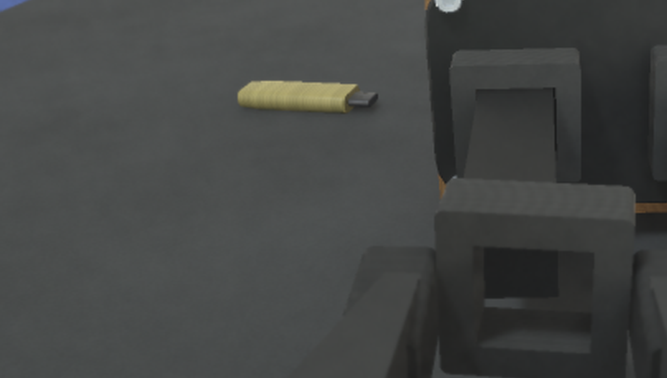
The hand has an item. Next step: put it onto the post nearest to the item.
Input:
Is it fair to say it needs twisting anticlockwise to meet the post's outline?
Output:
Yes

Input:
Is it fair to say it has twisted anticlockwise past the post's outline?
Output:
No

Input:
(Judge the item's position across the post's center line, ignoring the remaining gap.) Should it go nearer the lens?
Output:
No

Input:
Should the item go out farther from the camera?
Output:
Yes

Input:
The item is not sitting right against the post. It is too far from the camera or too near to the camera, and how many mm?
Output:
Too near to the camera, by 4.1 mm.

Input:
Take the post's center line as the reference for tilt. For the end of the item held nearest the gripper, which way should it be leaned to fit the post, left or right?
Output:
right

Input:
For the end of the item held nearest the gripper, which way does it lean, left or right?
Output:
left

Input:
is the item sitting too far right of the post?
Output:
yes

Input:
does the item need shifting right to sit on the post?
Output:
no

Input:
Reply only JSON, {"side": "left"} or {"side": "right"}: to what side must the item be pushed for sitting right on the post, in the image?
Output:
{"side": "left"}
